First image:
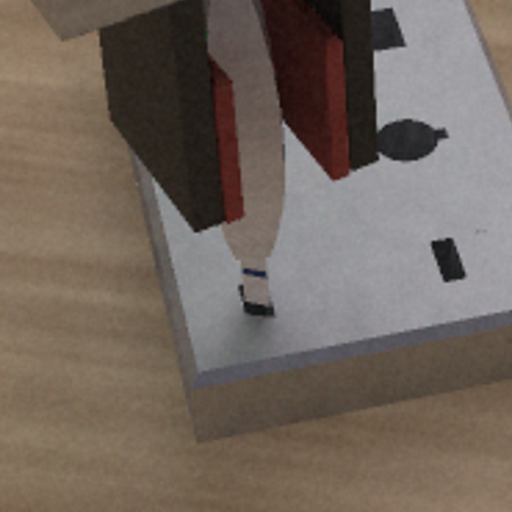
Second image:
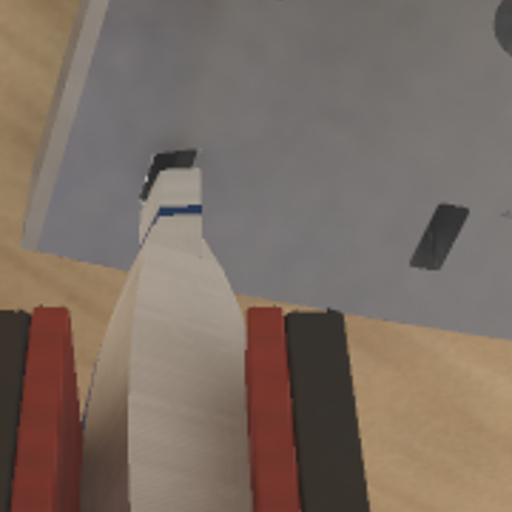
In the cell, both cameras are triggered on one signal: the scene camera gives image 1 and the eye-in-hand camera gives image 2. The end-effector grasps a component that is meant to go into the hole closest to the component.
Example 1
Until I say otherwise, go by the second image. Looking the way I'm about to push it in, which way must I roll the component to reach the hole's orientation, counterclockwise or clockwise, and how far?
Counterclockwise, 5°.
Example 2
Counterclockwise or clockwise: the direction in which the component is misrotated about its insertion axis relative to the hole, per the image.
clockwise
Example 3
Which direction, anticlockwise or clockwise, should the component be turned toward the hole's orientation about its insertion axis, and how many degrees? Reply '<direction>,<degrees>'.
anticlockwise,5
